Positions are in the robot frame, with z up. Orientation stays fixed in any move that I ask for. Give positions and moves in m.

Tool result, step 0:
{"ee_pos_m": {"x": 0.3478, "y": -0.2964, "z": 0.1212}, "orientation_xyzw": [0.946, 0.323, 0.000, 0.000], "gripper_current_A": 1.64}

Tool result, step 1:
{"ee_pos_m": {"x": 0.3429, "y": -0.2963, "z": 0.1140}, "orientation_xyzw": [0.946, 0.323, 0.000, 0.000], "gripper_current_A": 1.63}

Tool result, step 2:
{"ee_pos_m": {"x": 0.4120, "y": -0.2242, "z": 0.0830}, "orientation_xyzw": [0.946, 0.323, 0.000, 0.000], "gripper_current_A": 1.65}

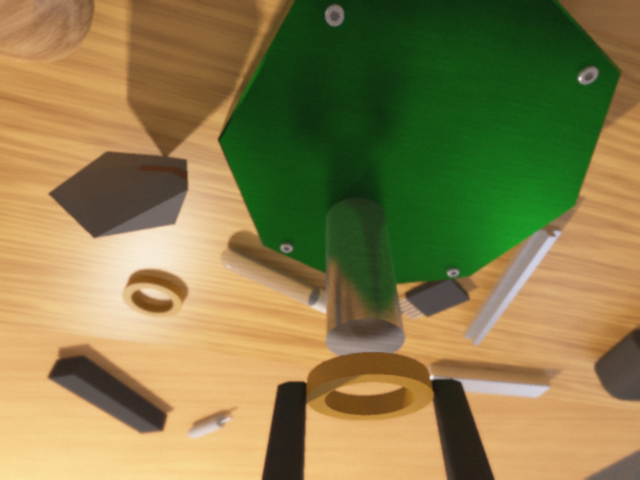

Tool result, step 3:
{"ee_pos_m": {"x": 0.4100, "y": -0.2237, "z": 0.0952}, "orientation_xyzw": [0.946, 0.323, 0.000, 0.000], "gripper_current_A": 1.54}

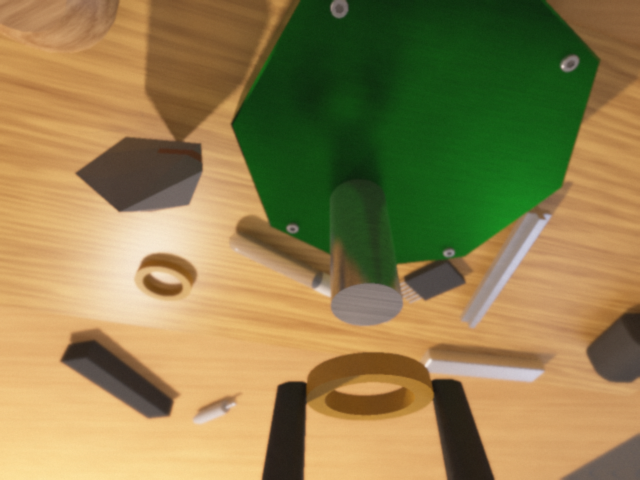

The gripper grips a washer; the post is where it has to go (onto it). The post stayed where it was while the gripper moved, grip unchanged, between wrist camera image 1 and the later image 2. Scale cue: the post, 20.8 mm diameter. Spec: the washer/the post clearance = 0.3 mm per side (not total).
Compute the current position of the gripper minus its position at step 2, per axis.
{"x": -0.0020, "y": 0.0005, "z": 0.0122}
